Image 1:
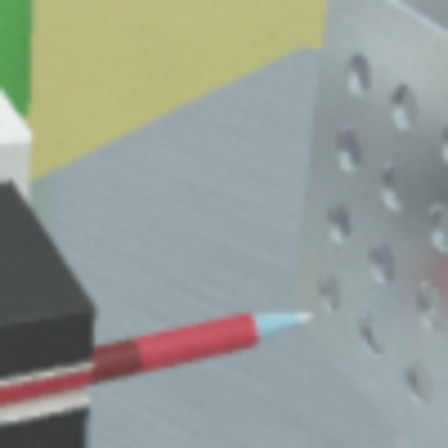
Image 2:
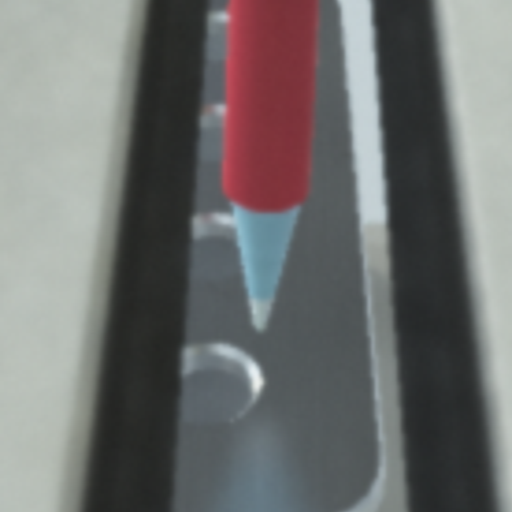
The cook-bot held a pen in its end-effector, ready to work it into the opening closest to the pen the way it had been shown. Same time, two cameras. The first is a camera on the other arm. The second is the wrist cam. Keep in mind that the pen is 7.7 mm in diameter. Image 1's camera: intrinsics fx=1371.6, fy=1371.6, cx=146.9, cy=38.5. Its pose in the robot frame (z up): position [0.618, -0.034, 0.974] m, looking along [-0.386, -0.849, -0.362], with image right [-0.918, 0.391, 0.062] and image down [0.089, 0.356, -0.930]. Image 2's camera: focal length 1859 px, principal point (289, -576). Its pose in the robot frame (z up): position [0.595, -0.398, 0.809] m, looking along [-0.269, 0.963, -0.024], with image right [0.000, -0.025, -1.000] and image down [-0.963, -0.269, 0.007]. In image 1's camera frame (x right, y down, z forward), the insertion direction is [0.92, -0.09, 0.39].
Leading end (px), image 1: (310, 316)
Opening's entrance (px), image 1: (330, 291)
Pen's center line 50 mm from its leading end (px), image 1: (102, 363)
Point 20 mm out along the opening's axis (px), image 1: (251, 306)
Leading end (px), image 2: (260, 327)
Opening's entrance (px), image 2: (208, 382)
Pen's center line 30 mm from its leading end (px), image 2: (272, 35)
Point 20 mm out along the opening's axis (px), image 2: (205, 193)
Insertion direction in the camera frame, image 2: [0.00, 0.96, 0.27]
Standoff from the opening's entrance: 0.50 cm
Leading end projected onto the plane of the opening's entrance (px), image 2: (260, 373)
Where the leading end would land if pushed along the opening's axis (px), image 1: (330, 312)
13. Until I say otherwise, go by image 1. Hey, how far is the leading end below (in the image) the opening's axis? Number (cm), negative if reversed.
0.44
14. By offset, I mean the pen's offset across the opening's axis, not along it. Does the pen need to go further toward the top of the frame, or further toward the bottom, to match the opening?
Further toward the top
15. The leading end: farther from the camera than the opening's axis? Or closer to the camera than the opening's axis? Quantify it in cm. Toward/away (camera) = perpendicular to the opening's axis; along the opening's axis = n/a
Farther, 0.20 cm
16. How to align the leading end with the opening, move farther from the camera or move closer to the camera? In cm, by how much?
Closer, 0.20 cm
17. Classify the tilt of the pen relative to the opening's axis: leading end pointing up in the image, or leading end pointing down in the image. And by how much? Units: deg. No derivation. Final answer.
Up, 2°
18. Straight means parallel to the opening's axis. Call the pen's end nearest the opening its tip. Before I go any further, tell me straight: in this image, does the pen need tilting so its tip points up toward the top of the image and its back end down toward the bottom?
No
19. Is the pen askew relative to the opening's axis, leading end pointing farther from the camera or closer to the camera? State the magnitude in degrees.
Closer, 1°
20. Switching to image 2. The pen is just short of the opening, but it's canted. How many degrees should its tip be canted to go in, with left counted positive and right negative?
-2°
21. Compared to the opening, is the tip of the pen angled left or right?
Left.
